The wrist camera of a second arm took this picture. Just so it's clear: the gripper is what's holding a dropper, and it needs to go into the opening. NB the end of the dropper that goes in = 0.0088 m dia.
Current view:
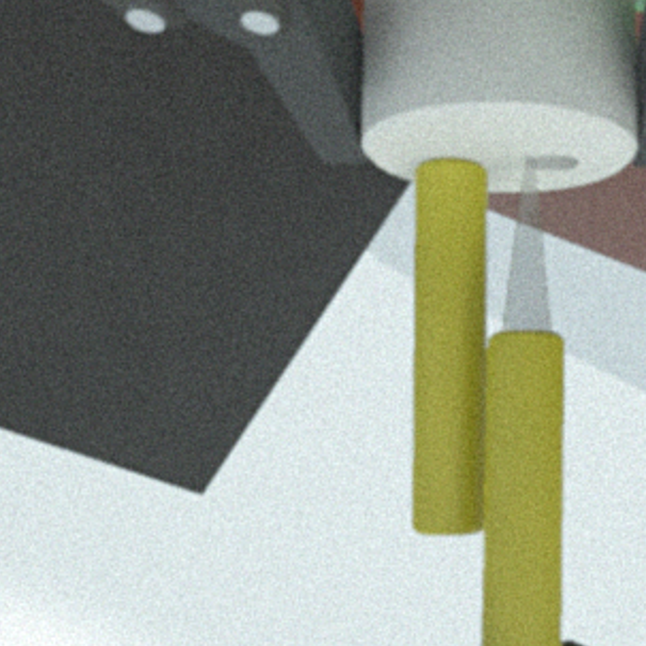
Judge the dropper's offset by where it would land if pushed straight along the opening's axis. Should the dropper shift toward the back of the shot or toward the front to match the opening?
Toward the back

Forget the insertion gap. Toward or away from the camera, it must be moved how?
Away from the camera

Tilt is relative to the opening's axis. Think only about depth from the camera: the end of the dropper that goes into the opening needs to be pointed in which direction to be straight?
Toward the camera
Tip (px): (529, 157)
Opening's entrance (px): (553, 163)
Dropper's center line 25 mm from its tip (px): (527, 295)
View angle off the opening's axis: 73.1°
